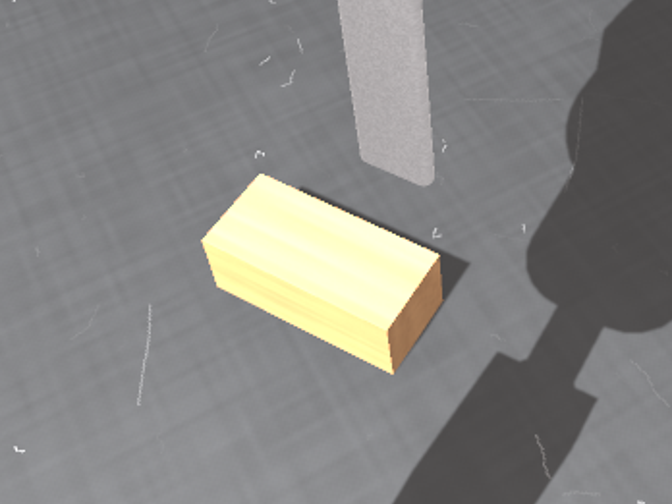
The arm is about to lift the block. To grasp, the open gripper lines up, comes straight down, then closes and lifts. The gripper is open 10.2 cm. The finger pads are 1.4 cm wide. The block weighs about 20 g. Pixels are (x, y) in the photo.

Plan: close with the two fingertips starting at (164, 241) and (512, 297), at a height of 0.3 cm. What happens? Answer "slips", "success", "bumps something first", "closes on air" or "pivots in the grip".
success
